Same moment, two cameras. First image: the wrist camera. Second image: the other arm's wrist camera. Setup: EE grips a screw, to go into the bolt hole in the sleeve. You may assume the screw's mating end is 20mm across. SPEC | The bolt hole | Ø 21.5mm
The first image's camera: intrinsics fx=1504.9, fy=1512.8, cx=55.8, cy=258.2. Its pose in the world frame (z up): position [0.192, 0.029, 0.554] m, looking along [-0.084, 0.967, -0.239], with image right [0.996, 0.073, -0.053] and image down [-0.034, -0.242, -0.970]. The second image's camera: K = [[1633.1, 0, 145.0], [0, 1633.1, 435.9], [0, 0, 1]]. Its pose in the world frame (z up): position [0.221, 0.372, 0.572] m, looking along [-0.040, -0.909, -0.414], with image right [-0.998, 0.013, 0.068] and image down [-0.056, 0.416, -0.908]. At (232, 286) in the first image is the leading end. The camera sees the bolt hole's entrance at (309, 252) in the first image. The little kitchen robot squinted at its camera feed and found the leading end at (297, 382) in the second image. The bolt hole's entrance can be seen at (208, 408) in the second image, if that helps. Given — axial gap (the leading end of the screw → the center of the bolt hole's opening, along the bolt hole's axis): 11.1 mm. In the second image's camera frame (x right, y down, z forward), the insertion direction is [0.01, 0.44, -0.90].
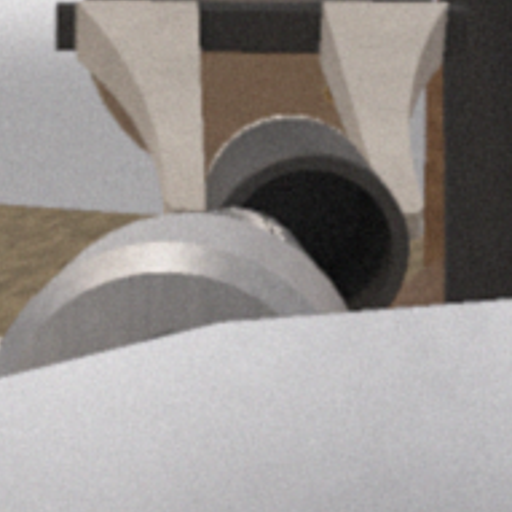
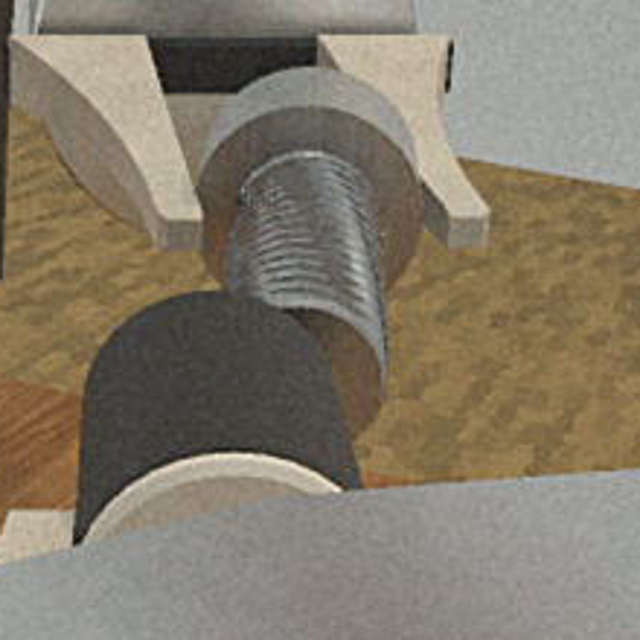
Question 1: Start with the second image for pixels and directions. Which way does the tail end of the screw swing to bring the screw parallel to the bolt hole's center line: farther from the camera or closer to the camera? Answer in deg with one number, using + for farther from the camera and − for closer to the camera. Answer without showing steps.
2
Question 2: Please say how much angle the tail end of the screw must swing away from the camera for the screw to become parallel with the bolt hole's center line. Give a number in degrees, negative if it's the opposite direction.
2
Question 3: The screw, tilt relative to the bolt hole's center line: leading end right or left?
Left
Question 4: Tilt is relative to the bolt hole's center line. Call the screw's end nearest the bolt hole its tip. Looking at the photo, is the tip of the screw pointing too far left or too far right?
It's pointing too far left.
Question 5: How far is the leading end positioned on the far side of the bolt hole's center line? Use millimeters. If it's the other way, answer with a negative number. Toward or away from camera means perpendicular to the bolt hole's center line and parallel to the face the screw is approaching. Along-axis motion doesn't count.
4.0
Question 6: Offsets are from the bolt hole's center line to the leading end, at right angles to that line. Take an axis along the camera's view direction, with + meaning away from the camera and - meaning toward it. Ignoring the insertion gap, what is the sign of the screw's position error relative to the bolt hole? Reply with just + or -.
+
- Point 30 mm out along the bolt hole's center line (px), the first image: (333, 310)
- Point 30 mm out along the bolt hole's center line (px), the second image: (196, 300)
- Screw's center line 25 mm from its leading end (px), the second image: (302, 289)
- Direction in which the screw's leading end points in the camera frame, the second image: [-0.11, 0.48, -0.87]
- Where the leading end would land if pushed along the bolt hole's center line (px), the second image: (307, 426)
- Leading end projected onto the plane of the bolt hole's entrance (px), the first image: (229, 265)
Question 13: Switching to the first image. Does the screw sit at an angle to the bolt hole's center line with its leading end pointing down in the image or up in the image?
Down
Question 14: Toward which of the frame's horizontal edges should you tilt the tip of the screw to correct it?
Toward the top edge
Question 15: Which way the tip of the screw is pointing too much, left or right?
It points too much to the right.
